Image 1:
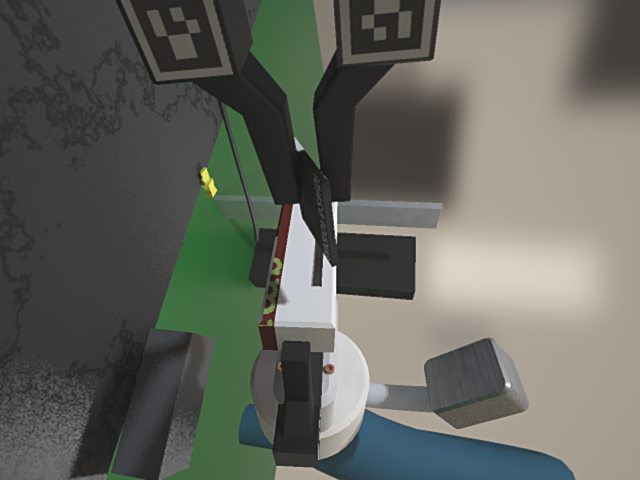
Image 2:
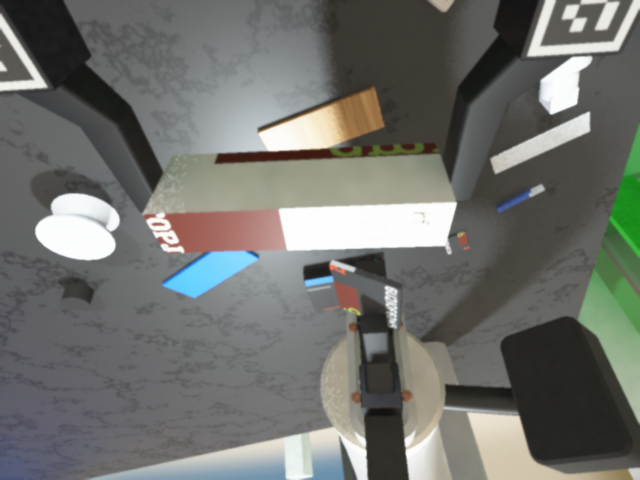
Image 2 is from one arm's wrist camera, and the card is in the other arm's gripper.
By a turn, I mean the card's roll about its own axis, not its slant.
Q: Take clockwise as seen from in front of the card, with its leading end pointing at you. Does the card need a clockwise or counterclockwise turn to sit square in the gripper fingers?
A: Counterclockwise
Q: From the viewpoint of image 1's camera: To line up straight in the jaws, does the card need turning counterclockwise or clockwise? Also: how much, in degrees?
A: Clockwise, 26°
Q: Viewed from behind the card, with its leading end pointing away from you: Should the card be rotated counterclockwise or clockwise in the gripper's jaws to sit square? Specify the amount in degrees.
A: Clockwise, 26°
